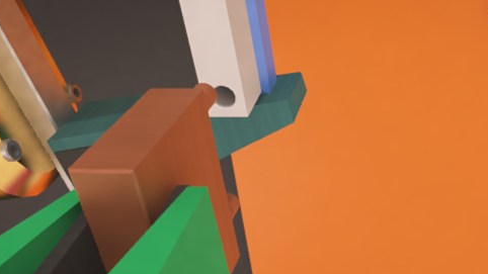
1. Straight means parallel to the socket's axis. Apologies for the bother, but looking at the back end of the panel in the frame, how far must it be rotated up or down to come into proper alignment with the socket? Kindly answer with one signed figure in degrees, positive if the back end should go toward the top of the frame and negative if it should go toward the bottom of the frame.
-2.1°
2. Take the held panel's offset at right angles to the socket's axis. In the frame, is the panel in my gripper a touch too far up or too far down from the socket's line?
down
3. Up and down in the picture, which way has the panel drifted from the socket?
Down
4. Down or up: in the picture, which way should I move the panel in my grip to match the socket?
up
